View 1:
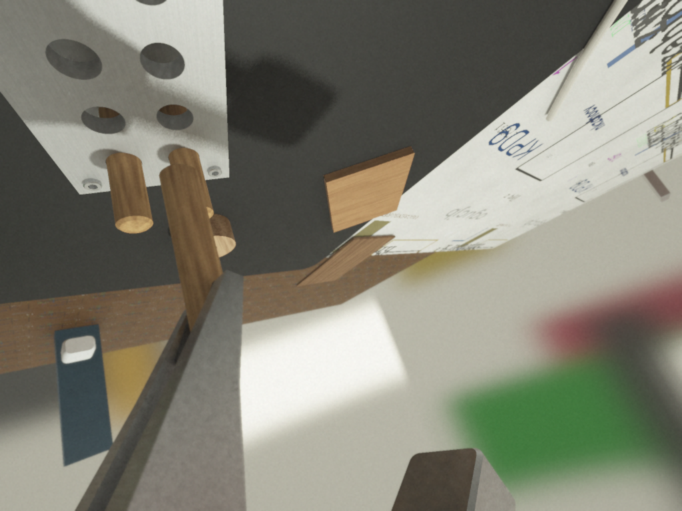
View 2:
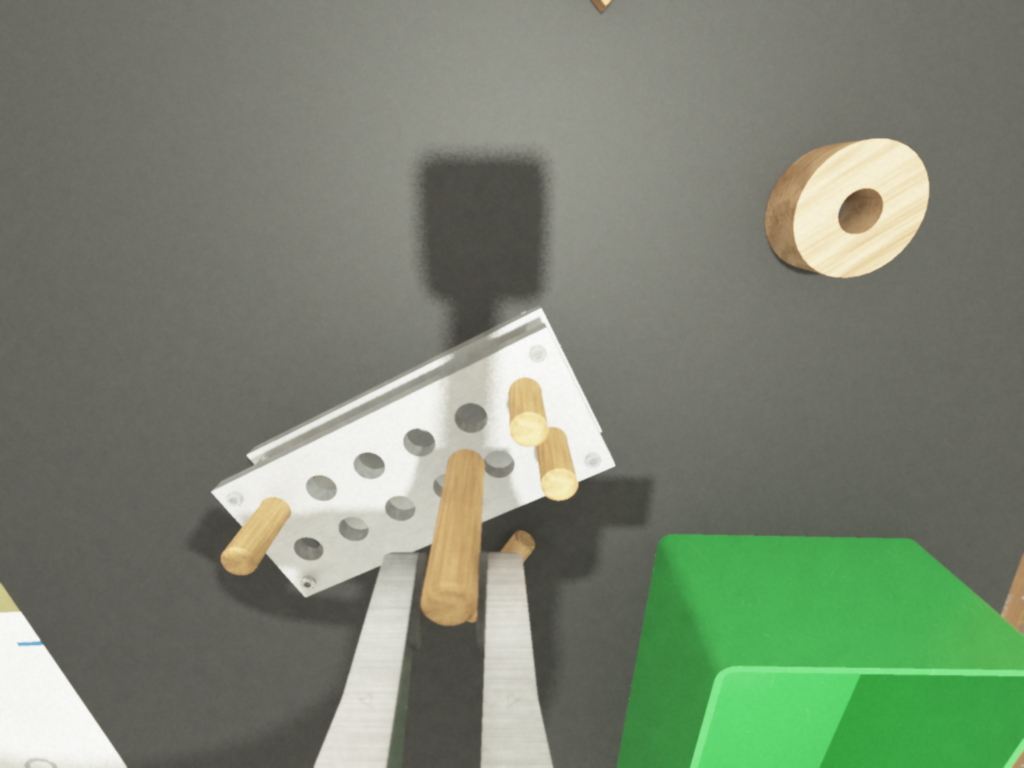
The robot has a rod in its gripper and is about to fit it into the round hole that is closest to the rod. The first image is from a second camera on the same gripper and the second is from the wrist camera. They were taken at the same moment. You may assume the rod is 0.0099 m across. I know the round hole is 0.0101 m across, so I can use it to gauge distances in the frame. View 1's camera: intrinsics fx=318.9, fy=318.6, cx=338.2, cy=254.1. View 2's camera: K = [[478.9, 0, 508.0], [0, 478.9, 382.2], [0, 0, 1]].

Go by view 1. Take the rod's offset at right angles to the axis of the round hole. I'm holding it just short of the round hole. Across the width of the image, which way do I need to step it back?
To the right.

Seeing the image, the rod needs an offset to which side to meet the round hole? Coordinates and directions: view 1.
The right

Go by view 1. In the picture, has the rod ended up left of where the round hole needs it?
Yes

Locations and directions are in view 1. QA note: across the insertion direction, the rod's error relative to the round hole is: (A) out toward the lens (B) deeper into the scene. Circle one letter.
A

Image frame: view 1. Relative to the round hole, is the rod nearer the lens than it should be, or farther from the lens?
Nearer

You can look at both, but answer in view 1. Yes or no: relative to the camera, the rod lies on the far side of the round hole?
No
